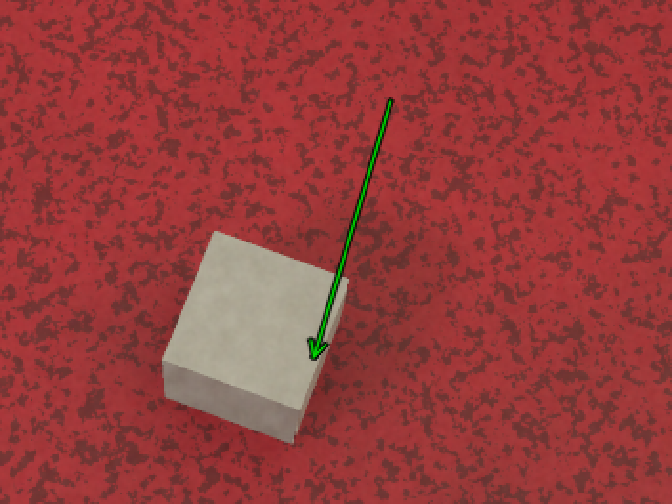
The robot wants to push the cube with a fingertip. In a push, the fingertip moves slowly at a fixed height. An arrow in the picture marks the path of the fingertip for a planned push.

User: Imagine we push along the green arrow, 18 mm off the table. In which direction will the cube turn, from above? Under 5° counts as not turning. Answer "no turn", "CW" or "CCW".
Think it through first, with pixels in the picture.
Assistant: The push goes from [390, 100] to [314, 356].
In the picture, it goes mostly down.
The center of mass is at [254, 340]. Projected to the push's height, it's at [255, 329].
The push's line passes right of the center of mass.
Pushing down, right of the center of mass, turns it clockwise.
Answer: CW
